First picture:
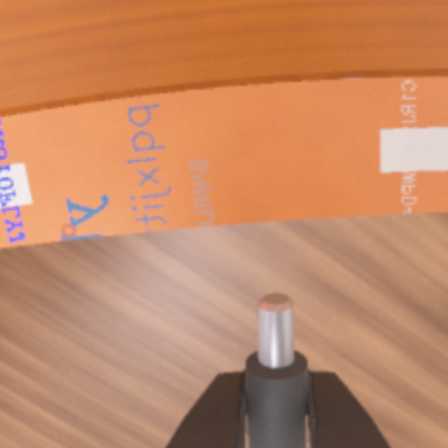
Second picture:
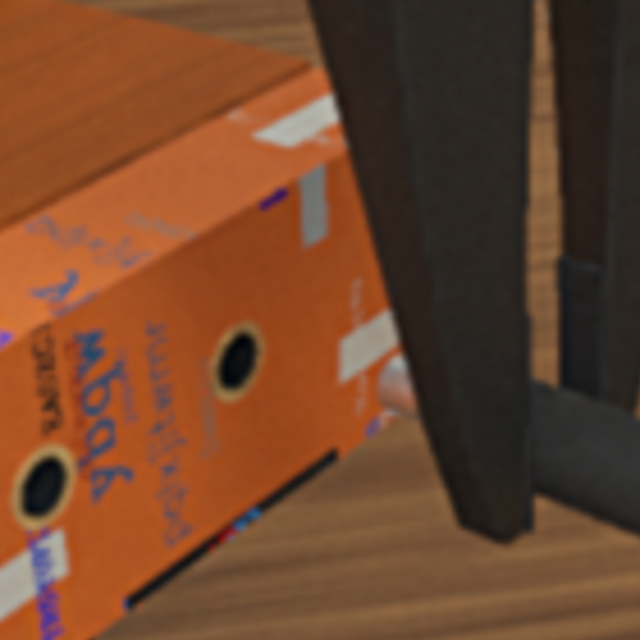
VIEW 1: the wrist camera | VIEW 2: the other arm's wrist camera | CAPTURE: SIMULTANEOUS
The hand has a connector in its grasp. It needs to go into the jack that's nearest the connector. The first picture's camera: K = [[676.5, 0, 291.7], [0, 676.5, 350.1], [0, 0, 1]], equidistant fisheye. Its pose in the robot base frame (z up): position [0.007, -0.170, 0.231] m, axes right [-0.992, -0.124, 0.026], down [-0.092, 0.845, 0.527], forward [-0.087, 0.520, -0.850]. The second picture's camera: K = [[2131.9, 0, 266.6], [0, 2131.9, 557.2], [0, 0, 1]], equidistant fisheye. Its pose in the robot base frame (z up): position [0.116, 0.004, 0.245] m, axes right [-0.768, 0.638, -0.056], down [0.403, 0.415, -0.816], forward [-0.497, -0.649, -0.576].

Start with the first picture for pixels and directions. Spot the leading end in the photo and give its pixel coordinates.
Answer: (275, 298)
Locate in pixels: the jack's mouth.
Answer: (250, 183)
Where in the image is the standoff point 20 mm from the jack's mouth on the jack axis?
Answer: (262, 308)
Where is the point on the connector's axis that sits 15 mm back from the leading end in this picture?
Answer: (276, 384)
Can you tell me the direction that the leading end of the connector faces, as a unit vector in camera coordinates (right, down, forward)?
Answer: [0.00, -0.86, -0.51]
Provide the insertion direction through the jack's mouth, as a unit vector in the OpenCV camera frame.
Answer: [-0.06, -0.85, -0.53]
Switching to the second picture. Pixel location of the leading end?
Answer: (389, 379)
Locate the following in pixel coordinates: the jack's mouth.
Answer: (237, 361)
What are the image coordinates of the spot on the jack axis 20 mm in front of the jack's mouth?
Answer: (400, 422)
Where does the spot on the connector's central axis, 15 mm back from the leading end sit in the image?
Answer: (515, 428)
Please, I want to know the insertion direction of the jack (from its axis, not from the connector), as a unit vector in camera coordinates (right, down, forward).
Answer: [-0.77, -0.33, 0.55]
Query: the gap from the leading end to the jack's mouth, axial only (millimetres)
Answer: 17
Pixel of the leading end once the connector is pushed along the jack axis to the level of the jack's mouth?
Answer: (250, 329)
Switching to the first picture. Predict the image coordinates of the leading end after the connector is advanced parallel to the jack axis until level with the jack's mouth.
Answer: (266, 187)
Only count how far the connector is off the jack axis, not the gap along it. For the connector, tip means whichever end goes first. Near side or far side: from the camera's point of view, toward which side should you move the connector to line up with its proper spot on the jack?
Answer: Far side
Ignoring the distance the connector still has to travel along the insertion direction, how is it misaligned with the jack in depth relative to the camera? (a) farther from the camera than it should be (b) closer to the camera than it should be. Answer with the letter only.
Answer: b
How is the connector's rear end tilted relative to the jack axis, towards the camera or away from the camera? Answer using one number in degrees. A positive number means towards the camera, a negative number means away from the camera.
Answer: 1
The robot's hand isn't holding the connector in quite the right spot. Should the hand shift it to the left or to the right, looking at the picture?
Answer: It should shift it to the left.
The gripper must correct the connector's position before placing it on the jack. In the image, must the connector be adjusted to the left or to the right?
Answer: To the left
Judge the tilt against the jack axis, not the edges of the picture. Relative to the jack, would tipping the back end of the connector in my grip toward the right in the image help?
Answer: Yes
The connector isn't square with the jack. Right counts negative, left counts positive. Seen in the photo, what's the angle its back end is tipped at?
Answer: 4°
